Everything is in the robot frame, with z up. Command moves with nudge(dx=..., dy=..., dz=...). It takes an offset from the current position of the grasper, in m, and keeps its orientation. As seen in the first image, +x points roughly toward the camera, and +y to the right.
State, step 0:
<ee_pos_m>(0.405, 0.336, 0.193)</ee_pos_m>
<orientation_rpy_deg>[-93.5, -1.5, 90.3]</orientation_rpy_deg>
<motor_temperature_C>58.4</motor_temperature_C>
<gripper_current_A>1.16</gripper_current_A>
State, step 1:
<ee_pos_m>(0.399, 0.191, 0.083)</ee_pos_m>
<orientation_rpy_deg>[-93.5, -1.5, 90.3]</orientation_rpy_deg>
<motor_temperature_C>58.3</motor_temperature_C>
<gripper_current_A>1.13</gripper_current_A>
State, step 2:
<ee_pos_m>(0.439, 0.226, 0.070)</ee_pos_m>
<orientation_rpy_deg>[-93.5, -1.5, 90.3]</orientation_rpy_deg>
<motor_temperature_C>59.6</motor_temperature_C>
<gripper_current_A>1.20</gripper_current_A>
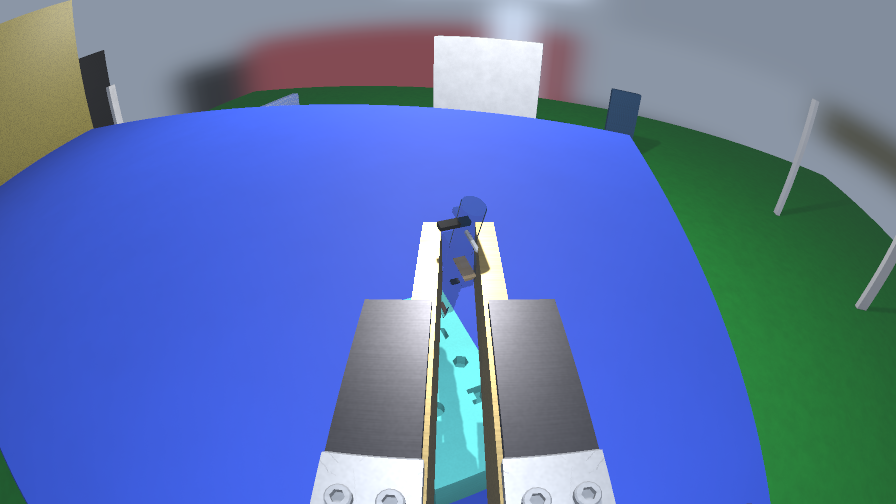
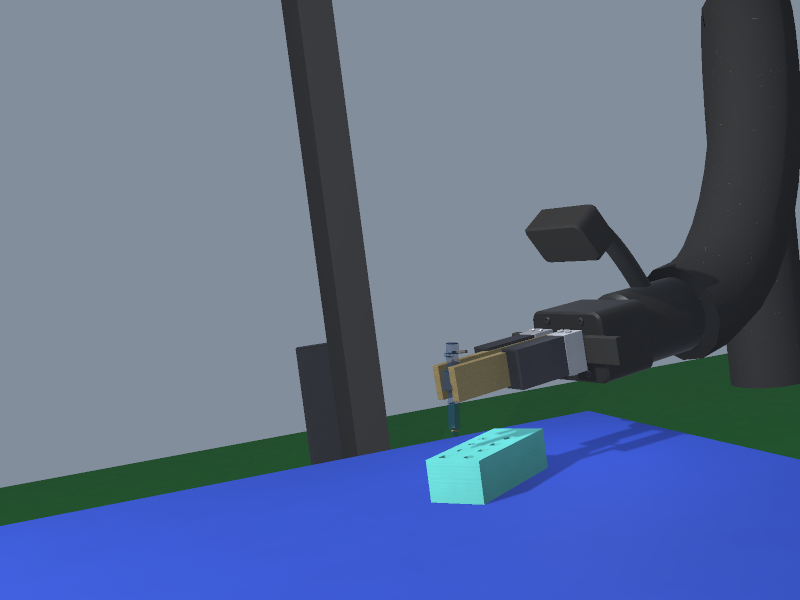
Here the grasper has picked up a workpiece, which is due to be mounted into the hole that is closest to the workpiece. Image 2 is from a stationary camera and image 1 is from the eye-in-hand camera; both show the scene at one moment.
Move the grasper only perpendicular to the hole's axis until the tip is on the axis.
nudge(dx=0.003, dy=0.001, dz=0.000)

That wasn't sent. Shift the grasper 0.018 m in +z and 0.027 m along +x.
nudge(dx=0.027, dy=0.000, dz=0.018)
